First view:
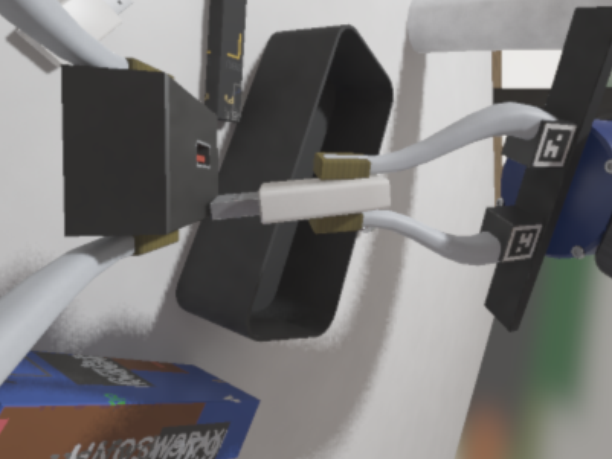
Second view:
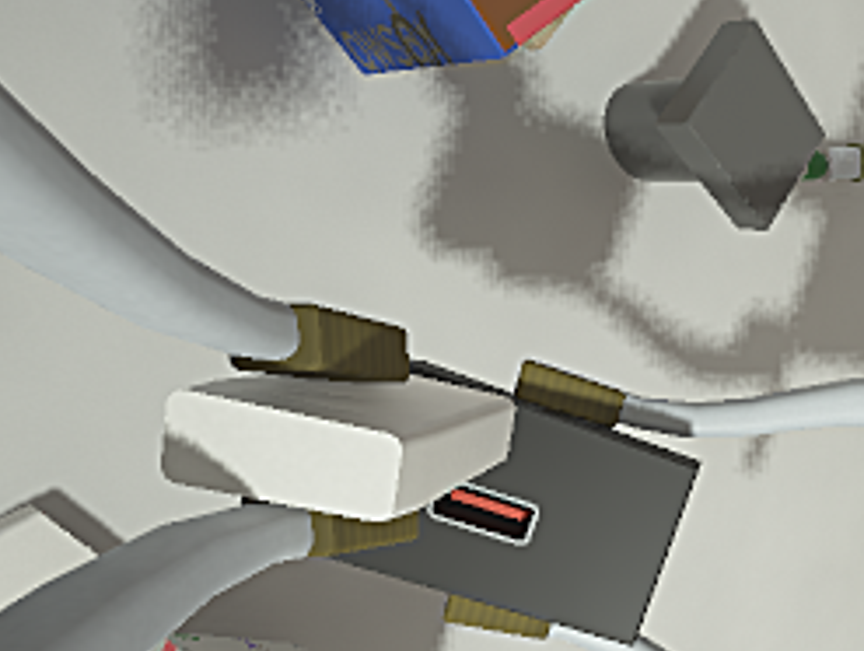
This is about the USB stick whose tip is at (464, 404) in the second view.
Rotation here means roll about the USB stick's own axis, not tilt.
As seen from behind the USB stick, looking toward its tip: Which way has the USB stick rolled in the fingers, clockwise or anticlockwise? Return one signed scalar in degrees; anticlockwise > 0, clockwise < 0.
-13.8
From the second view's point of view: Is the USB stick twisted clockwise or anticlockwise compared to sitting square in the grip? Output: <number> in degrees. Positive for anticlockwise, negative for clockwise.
-13.8
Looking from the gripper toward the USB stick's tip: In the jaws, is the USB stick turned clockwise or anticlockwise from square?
Clockwise
